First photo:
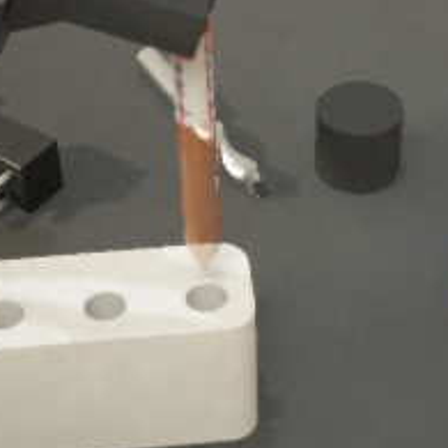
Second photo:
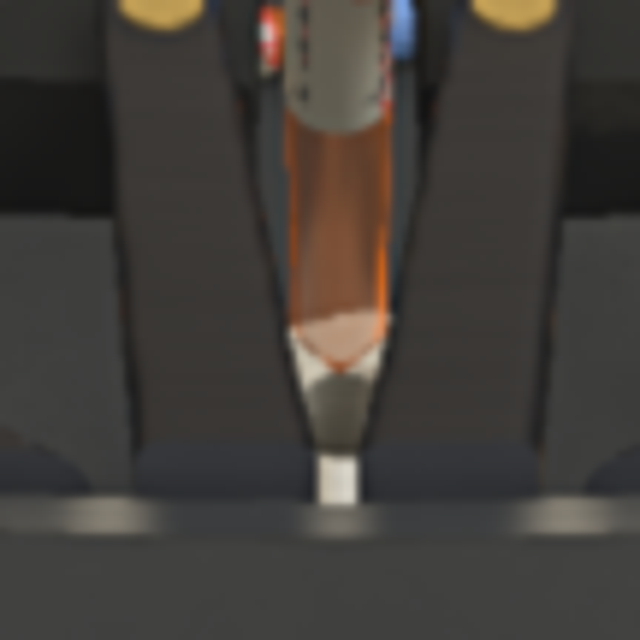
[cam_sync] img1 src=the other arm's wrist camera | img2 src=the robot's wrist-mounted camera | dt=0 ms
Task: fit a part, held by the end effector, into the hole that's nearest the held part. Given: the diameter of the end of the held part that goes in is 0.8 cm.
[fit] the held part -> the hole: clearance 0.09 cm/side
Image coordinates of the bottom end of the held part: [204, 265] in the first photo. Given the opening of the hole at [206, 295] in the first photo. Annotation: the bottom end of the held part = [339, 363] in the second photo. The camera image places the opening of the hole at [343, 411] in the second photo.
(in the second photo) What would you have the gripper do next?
It's lined up and straight, so guide it straight in.
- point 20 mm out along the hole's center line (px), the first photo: [201, 230]
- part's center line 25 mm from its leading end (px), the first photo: [199, 178]
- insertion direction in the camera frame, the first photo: [0.00, 0.62, 0.78]
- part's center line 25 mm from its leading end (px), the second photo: [338, 212]
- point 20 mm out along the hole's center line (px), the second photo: [344, 301]
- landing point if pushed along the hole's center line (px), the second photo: [339, 411]
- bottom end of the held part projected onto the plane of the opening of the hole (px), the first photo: [206, 293]
